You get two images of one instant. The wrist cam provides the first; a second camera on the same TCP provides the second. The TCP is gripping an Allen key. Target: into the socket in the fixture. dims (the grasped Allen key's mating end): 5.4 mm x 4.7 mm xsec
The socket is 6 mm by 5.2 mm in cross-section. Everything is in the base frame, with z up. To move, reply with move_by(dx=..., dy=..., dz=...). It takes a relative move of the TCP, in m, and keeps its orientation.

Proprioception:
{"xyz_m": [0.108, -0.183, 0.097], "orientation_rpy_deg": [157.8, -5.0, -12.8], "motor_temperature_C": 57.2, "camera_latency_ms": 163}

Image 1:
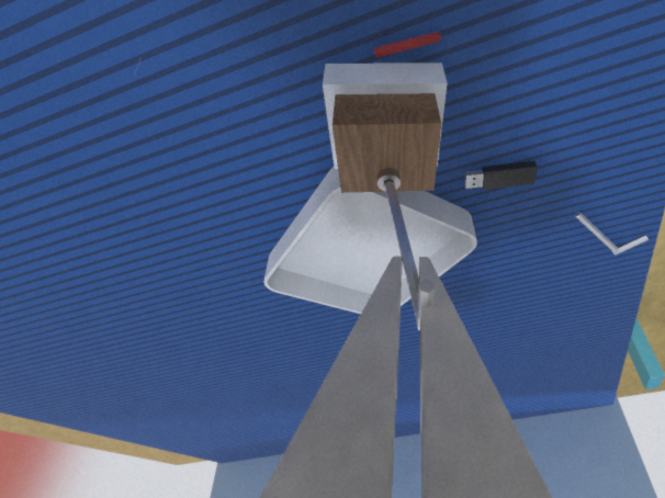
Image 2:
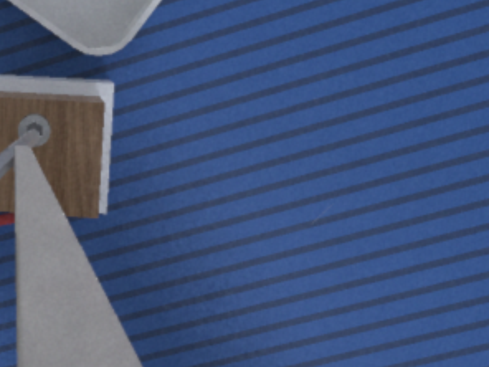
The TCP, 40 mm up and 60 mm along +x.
move_by(dx=0.060, dy=0.000, dz=0.040)

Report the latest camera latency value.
163 ms
